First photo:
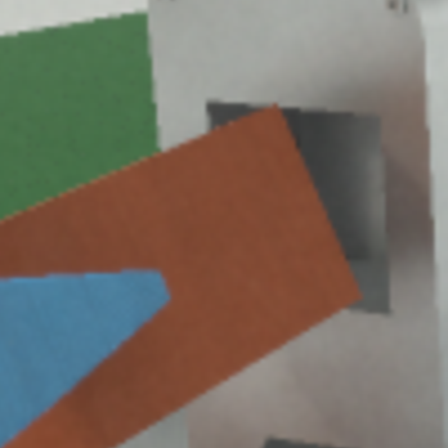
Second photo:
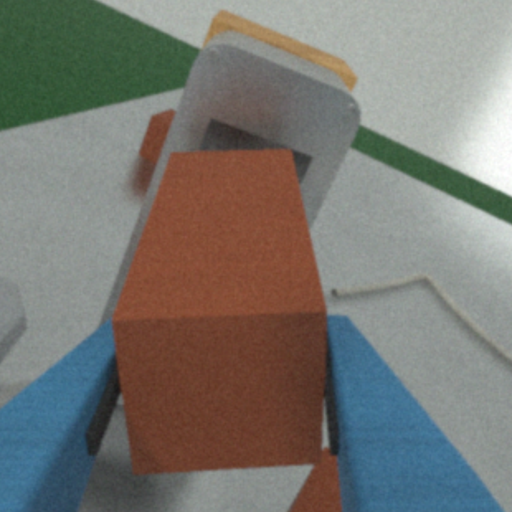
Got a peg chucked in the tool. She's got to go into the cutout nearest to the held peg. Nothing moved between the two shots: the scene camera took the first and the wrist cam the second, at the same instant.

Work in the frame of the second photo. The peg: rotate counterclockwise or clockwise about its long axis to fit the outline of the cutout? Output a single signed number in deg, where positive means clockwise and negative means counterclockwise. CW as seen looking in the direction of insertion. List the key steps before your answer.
Across its tip, its midline runs from [175, 205] to [290, 202]
Matched to the cutout, that would run from [178, 185] to [286, 222]
So it's rolled about 23° counterclockwise
=> 23
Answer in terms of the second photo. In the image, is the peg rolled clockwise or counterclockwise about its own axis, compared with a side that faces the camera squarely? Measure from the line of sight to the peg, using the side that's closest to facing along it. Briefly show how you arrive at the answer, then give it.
Across its tip, its midline runs from [175, 205] to [290, 202]
Square to the camera, that would run from [175, 202] to [290, 206]
So it's rolled about 4° counterclockwise
=> counterclockwise
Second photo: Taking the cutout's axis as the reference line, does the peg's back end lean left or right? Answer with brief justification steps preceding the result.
Tip at [233, 204]
50 mm back along its center line: [229, 290]
If it were straight, that would be at [222, 285]
The difference has a component of 7.7 px right
At about 3.79 px/mm, that's 7.7 / 3.79 = 2.0 mm
Its back end leans asin(2.0 / 50) = 2° that way, so its tip points left
=> right
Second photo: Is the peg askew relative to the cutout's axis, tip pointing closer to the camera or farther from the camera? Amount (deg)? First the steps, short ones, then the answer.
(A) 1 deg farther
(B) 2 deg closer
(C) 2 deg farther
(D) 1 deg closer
Tip at [233, 204]
50 mm back along its center line: [229, 290]
If it were straight, that would be at [222, 285]
The difference has a component of 4.4 px farther from the camera
At about 3.24 px/mm, that's 4.4 / 3.24 = 1.4 mm
Its back end leans asin(1.4 / 50) = 2° that way, so its tip points closer to the camera
=> B
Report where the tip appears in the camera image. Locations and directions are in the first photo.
[240, 232]
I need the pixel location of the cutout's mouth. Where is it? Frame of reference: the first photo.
[298, 207]
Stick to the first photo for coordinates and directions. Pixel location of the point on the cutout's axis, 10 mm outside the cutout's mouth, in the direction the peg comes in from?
[271, 219]
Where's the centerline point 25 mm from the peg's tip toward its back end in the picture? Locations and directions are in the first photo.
[171, 267]
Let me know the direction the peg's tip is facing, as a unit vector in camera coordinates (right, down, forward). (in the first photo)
[0.39, -0.38, 0.84]
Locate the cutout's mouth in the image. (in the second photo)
[243, 185]
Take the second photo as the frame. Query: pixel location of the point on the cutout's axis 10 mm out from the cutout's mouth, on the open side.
[242, 195]
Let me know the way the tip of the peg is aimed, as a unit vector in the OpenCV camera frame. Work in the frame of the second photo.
[-0.06, -0.36, 0.93]
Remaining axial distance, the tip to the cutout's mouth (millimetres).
17.4 mm
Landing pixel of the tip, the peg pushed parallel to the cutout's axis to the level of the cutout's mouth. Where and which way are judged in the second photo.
[236, 184]
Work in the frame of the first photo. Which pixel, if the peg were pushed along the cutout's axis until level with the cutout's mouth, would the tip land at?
[288, 211]
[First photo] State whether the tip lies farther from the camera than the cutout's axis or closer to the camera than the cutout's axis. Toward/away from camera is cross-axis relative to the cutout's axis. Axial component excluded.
farther
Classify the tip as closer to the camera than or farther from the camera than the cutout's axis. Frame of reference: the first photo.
farther
